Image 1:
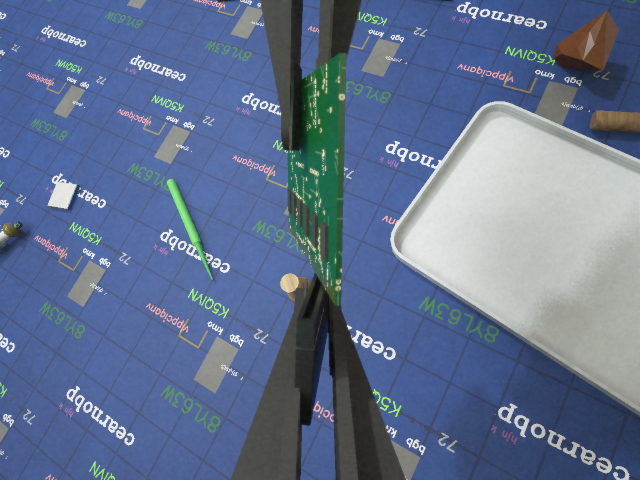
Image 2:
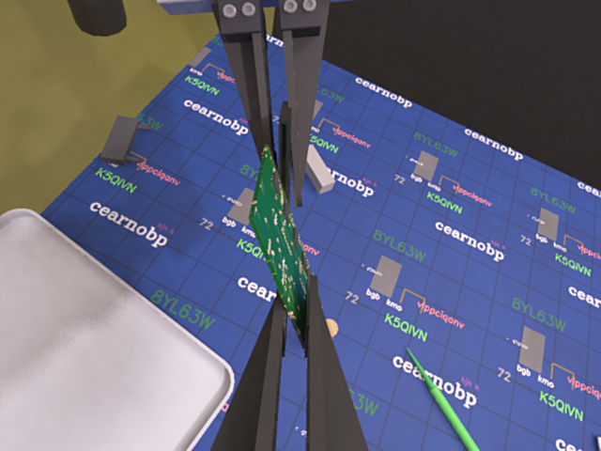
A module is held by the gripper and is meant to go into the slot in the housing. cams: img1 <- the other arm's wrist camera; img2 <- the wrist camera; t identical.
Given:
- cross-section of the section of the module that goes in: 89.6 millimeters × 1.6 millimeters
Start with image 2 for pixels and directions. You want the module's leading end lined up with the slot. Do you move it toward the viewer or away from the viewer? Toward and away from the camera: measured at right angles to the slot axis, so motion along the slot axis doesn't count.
toward
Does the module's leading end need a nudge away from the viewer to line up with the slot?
no
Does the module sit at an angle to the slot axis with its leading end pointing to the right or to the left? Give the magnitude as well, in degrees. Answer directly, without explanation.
2° left
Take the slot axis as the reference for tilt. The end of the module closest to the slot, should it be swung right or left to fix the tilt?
It should be swung right.
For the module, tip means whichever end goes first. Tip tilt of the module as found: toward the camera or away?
As found, the tip is tilted 3° away from the camera.
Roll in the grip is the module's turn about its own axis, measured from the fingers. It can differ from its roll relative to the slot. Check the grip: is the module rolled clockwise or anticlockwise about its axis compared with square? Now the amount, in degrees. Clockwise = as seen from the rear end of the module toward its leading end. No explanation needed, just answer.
18° anticlockwise
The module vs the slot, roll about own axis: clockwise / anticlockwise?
anticlockwise
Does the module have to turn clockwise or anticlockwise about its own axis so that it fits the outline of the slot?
clockwise
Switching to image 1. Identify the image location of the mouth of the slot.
(323,268)
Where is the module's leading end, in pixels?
(307,256)
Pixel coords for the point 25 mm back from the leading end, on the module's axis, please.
(307,190)
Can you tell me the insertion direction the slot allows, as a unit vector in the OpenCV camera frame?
[-0.04, 0.98, 0.21]
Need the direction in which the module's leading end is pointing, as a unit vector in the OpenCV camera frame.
[-0.01, 0.96, 0.27]
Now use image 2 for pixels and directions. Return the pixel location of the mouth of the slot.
(283,216)
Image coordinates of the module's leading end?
(296,230)
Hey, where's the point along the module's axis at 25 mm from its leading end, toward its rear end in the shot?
(296,261)
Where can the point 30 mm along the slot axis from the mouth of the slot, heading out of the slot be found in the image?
(278,255)
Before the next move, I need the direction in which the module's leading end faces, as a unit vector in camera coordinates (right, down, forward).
[-0.01, -0.51, 0.86]
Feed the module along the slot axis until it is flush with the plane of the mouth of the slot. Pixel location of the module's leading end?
(296,227)
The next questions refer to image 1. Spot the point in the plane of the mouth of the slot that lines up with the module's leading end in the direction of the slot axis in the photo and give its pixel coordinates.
(307,262)
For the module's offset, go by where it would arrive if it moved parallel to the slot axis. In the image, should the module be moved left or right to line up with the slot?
Right
